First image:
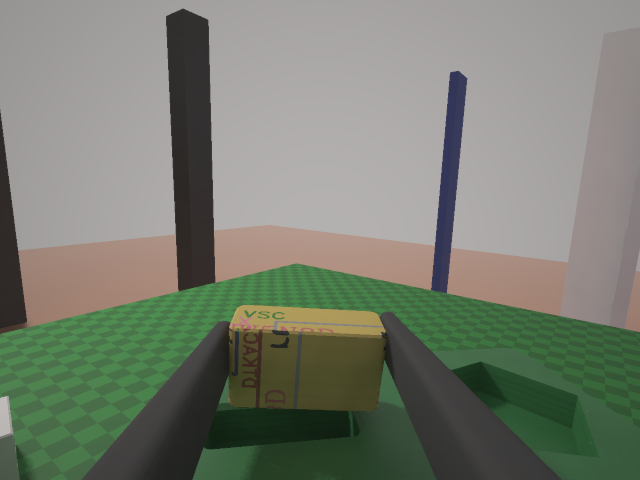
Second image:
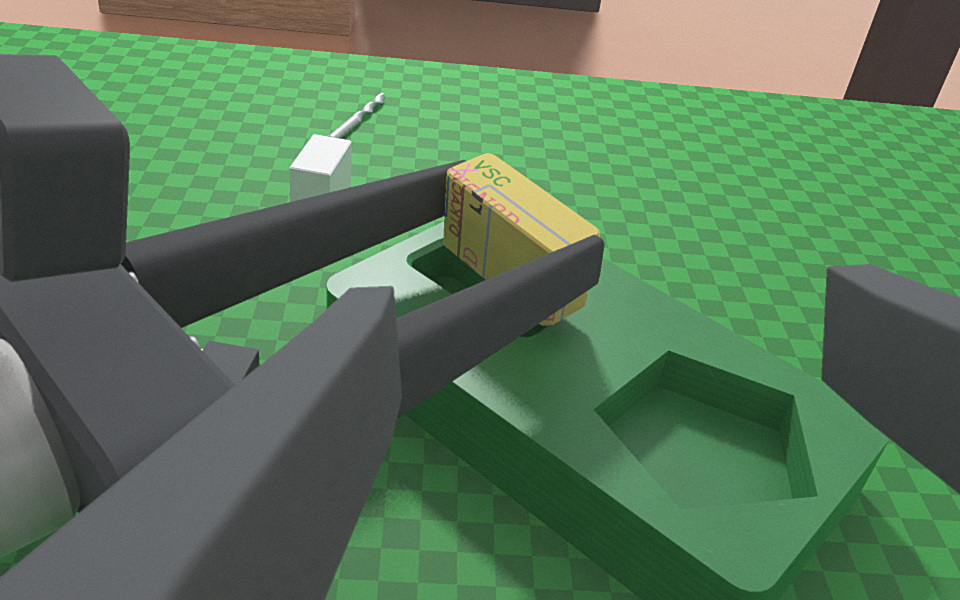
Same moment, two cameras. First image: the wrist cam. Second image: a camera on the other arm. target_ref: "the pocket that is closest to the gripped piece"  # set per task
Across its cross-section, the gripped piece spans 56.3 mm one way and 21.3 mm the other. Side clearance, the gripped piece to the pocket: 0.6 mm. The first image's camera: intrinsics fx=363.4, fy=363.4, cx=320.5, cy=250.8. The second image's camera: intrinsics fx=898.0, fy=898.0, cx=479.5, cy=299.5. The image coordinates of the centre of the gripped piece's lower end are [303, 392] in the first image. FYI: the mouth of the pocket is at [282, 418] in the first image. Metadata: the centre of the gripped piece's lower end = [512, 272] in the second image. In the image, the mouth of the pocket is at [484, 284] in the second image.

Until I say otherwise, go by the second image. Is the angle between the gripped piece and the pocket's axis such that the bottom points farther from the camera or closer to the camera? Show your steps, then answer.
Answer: If it were straight, the gripped piece would be seen about 55° from end-on
It's seen about 49° from end-on
Its rear end leans 55 - 49 = 6° closer to the camera, so its bottom points farther from the camera
So: farther
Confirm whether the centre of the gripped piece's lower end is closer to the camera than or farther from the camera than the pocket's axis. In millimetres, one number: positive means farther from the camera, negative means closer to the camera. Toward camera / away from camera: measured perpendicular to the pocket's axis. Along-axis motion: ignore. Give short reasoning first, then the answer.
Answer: The second image: bottom at [512, 272], pocket at [484, 284]
The first image: bottom at [303, 392], pocket at [282, 418]
Let g be the gap along the axis, d the offset away from the second image's camera, and s the offset to the right in the second image
s ≈ 9.1 mm
In the second image it looks 5.3 mm out along the axis: 0.8 g + 0.59 d - 0.01 s = 5.3
In the first image it looks 8.1 mm across the axis (right is positive): -0.66 d + 0.76 s = 8.1
Solving: g = 8.1 mm, d = -1.8 mm
So: -1.8
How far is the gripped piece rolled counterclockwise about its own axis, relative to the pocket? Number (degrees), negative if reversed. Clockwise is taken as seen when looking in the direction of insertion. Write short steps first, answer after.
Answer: Across its bottom, its midline runs from [462, 232] to [566, 316]
Matched to the pocket, that would run from [456, 236] to [572, 312]
So it's rolled about 6° clockwise
So: -6
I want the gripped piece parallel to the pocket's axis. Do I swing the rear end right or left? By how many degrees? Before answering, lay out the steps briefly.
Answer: Bottom at [512, 272]
30 mm back along its center line: [520, 204]
If it were straight, that would be at [523, 199]
The difference has a component of 1.9 px left
At about 3.03 px/mm, that's 1.9 / 3.03 = 0.6 mm
Its rear end leans asin(0.6 / 30) = 1° that way, so its bottom points right
So: 1 deg right
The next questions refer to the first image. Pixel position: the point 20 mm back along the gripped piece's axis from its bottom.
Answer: [307, 347]
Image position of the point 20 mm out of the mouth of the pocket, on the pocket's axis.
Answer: [283, 371]
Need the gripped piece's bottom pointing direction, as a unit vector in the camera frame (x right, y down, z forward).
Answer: [-0.08, 0.96, 0.26]
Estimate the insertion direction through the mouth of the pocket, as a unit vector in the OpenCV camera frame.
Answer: [-0.03, 0.98, 0.18]
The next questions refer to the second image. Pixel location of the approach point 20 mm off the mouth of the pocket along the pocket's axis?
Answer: [490, 238]
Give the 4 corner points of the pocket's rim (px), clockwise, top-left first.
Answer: [406, 259], [449, 238], [565, 310], [524, 337]
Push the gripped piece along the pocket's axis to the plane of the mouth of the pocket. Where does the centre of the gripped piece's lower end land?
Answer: [509, 290]
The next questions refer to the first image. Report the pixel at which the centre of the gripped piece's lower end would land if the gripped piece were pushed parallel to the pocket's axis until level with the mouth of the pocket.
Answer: [303, 410]
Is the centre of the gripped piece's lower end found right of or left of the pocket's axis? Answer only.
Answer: right
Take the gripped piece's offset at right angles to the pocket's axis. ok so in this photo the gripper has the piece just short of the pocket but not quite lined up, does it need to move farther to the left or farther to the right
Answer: farther to the left
